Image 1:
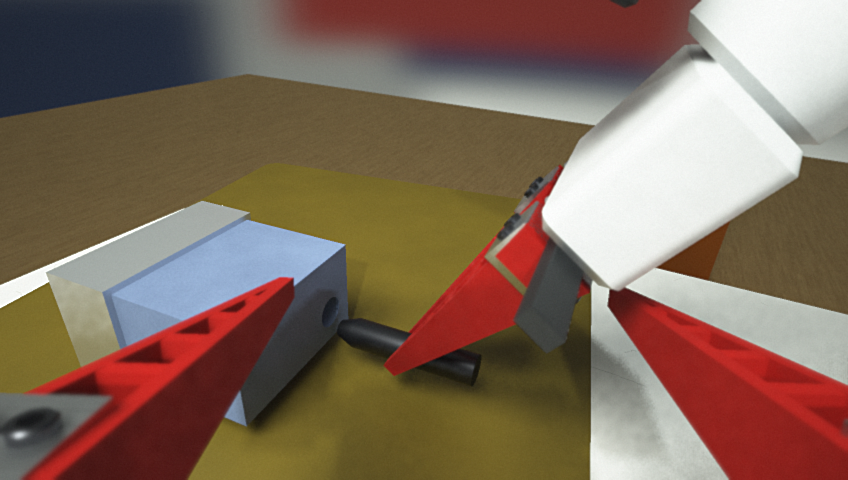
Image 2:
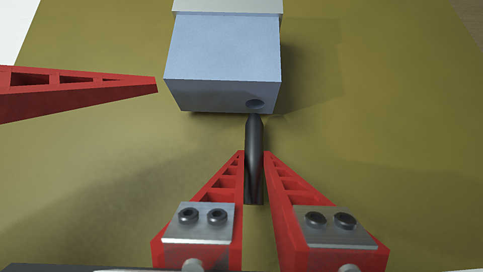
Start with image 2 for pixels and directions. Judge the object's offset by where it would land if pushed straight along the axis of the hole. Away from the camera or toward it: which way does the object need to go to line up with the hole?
toward

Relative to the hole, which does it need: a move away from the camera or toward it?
toward

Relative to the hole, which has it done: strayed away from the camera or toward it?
away
